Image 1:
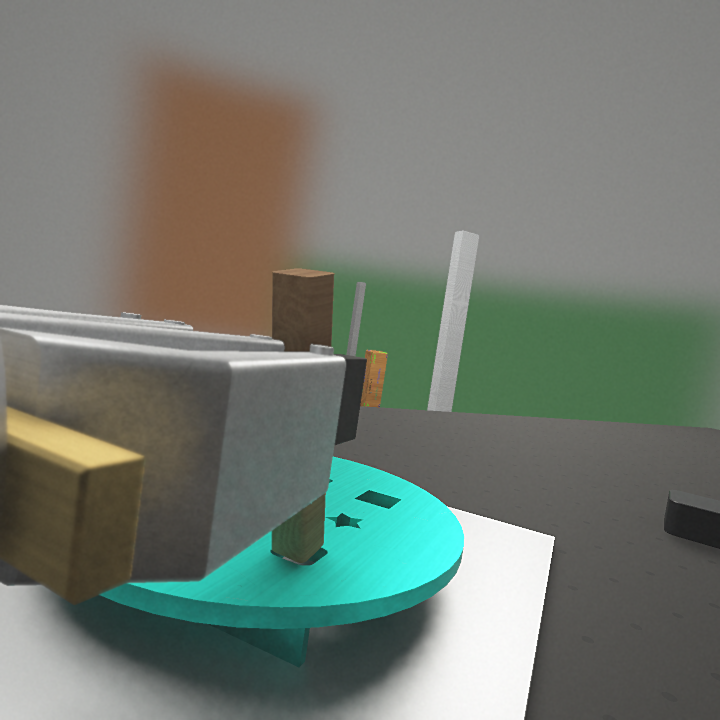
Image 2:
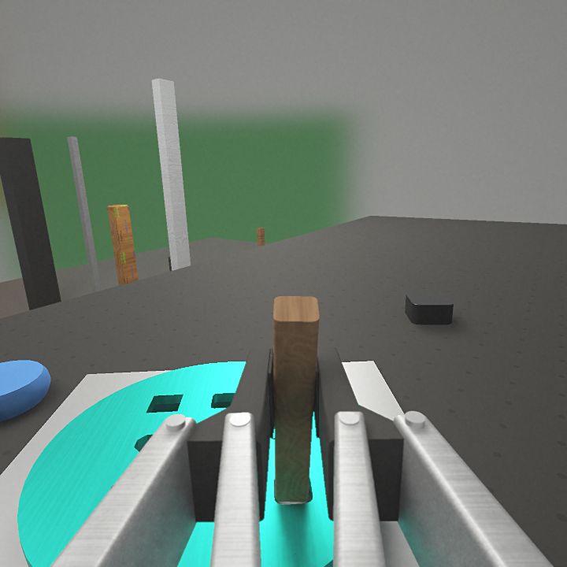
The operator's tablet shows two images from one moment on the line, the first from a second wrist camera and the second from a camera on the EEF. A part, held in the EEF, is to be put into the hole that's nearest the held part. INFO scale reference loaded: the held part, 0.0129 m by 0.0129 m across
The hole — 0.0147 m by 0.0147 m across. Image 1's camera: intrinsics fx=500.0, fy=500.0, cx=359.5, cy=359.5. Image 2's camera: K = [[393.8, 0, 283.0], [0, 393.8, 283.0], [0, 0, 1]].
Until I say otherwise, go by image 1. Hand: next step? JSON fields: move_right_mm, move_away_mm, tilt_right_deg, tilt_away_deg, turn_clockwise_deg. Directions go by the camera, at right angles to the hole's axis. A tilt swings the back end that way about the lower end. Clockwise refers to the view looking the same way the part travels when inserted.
{"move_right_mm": 0.7, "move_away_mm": 0.2, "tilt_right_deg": 6, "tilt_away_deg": 13, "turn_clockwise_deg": -4}
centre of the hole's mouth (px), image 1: (299, 551)
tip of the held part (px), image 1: (298, 545)
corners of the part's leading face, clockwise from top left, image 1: (268, 549), (293, 527), (326, 541), (302, 564)
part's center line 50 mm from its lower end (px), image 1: (301, 395)
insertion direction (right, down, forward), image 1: [-0.15, 0.99, 0.06]
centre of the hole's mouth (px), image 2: (292, 488)
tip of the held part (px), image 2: (291, 485)
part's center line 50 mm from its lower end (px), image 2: (293, 394)
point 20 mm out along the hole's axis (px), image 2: (291, 446)
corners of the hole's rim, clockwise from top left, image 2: (273, 475), (309, 473), (313, 502), (275, 504)
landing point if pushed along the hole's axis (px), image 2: (291, 489)
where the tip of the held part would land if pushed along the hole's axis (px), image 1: (297, 551)
